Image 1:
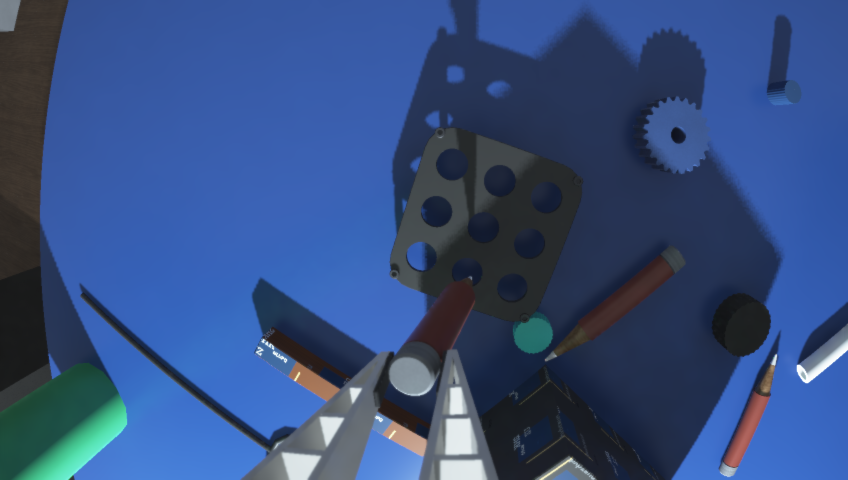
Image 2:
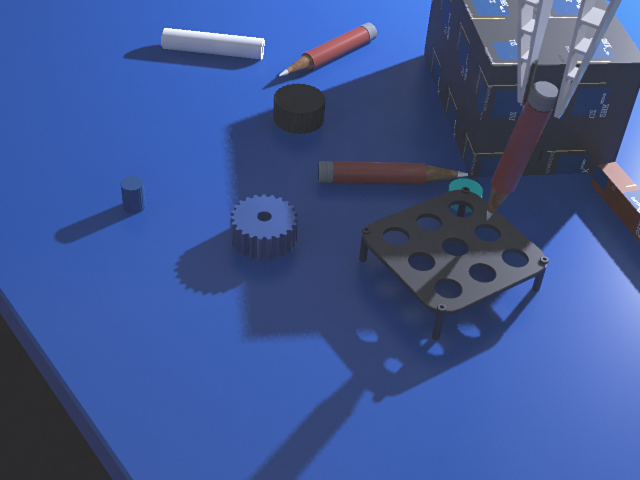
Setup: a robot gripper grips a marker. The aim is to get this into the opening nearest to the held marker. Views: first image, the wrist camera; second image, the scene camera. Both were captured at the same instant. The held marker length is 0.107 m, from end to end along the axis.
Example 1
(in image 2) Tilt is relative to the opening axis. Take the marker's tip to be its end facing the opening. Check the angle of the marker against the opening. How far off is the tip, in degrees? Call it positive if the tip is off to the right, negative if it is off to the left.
-8°
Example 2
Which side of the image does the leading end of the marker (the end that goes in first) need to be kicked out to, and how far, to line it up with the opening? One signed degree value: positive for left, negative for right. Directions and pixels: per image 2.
-8°
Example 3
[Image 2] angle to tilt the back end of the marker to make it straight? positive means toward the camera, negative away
-3°
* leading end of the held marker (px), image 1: (470, 277)
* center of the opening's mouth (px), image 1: (467, 272)
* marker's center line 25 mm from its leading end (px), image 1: (461, 292)
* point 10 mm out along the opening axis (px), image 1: (466, 278)
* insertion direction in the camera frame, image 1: [0.12, -0.21, 0.97]
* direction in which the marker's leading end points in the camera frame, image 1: [0.27, -0.21, 0.94]
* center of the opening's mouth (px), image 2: (487, 232)
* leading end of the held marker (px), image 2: (487, 218)
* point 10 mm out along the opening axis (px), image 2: (490, 221)
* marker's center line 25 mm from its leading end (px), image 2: (499, 191)
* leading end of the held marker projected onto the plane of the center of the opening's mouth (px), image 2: (484, 231)
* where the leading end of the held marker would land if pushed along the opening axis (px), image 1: (471, 271)
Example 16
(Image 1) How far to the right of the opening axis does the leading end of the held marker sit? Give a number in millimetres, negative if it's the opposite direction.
2.0
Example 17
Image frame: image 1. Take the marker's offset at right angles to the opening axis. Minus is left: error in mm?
2.0 mm
